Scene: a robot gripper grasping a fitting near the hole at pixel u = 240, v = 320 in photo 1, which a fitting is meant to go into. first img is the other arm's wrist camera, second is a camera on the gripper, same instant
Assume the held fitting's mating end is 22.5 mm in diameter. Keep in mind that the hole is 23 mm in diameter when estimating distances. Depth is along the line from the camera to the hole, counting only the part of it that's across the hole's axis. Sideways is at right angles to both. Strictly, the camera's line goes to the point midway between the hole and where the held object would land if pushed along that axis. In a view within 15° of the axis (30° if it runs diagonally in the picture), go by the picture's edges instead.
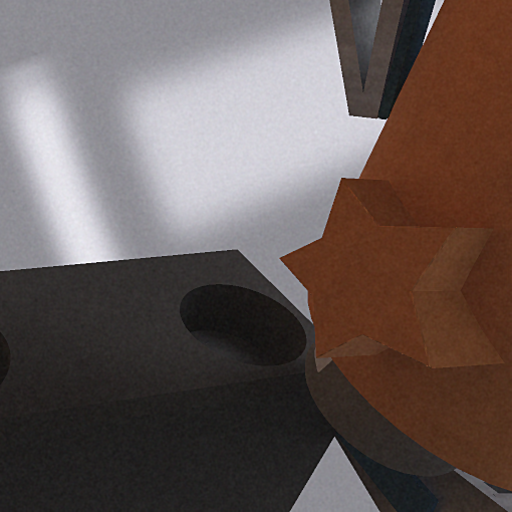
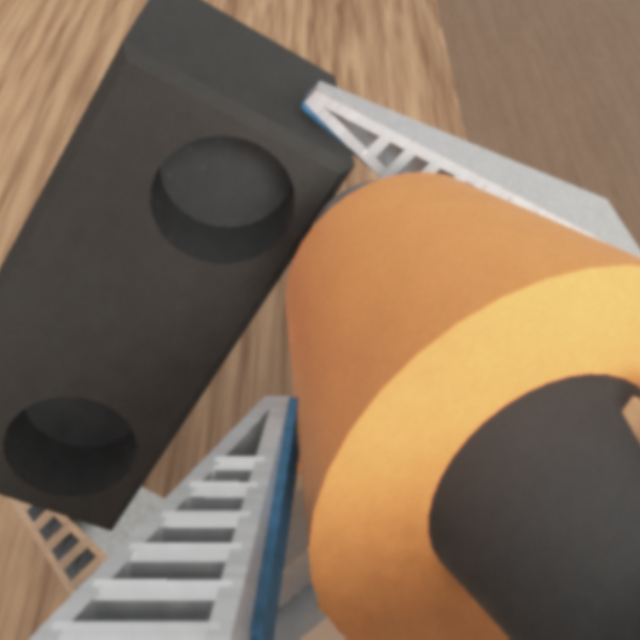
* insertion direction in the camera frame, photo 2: [-0.14, -0.41, 0.90]

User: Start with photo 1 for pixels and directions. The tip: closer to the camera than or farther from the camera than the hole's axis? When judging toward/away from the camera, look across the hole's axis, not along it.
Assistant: closer
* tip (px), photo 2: [370, 239]
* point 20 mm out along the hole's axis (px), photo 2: [215, 264]
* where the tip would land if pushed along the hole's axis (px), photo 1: [366, 415]
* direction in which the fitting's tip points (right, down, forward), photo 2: [-0.37, -0.41, 0.84]

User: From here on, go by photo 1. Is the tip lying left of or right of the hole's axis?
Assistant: right

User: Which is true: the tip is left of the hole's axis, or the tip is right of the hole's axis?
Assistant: right

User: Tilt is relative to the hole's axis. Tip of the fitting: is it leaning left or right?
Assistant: Left.
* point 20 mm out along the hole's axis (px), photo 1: [272, 232]
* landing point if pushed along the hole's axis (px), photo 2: [368, 229]
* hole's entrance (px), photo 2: [223, 201]
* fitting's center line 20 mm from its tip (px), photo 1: [483, 323]
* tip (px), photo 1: [375, 401]

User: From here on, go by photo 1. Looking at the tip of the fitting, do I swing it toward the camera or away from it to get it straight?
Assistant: Toward
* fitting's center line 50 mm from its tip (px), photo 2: [521, 445]
